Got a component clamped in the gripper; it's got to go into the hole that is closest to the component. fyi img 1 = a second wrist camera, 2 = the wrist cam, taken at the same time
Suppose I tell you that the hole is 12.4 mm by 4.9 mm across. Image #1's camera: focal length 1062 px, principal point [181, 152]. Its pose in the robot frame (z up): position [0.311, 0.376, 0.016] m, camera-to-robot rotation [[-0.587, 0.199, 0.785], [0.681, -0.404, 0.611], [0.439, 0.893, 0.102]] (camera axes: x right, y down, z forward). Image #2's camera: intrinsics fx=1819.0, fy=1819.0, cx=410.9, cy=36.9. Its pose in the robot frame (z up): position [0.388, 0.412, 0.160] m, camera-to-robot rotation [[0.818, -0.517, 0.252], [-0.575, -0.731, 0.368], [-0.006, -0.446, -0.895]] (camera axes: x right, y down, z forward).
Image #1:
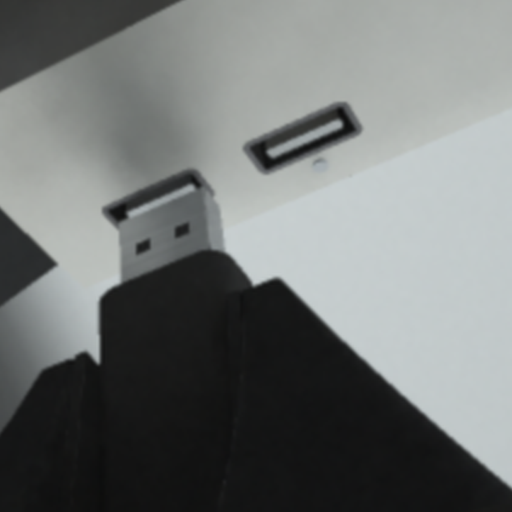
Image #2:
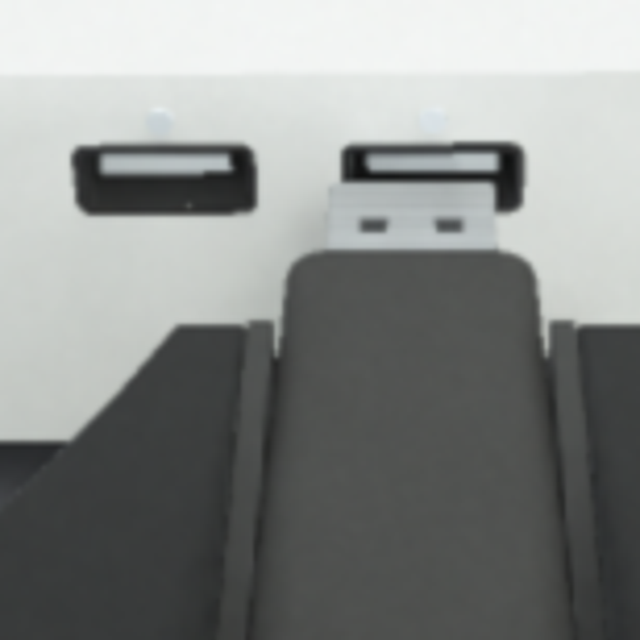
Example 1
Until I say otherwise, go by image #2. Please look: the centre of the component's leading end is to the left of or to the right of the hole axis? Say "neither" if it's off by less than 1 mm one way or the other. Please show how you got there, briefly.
Tip at [411, 206], hole at [432, 178]
Gap along the axis ≈ 3.2 mm
Pushed straight in, it lands at [411, 182]
Its miss has a component of 21.3 px left
Scale that way ≈ 13.31 px/mm
Offset = 21.3 / 13.31 = 1.6 mm
Final answer: Left
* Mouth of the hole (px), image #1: [158, 202]
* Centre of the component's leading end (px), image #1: [169, 214]
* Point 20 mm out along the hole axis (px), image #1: [167, 331]
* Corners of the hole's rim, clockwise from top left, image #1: [105, 209], [191, 171], [210, 194], [126, 231]
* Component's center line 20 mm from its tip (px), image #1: [179, 348]
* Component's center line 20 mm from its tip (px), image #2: [411, 381]
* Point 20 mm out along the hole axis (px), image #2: [435, 345]
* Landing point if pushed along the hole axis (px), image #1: [167, 195]
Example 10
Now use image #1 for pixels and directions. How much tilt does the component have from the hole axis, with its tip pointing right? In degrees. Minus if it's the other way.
0
